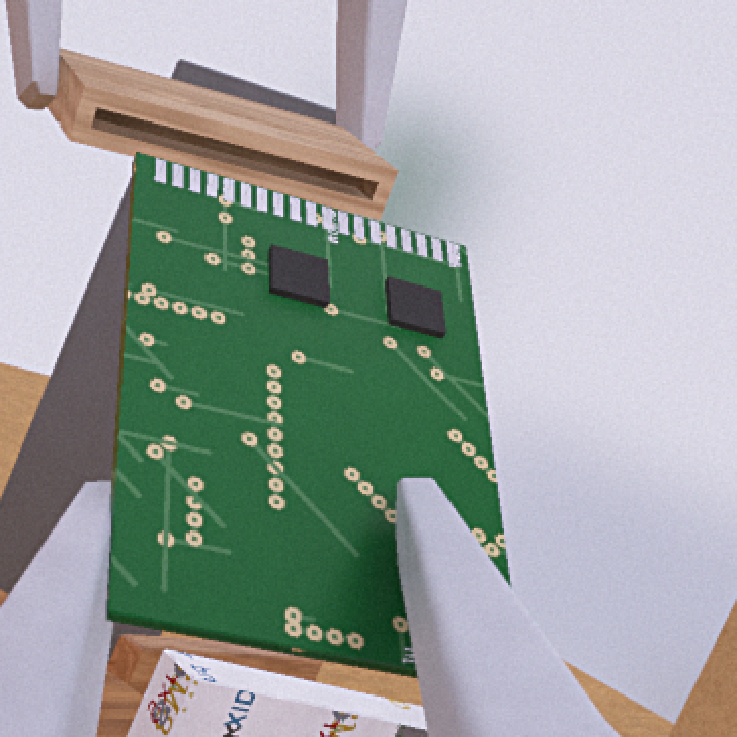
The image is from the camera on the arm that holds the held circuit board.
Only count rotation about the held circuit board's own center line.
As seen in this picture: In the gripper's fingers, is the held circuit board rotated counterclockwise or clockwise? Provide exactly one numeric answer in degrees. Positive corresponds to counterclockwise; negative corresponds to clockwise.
-22
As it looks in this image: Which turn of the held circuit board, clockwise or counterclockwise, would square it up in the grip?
Counterclockwise
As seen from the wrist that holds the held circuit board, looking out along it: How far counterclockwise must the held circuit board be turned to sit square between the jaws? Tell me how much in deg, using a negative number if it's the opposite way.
22
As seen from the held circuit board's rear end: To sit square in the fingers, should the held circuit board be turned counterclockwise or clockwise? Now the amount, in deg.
22 degrees counterclockwise
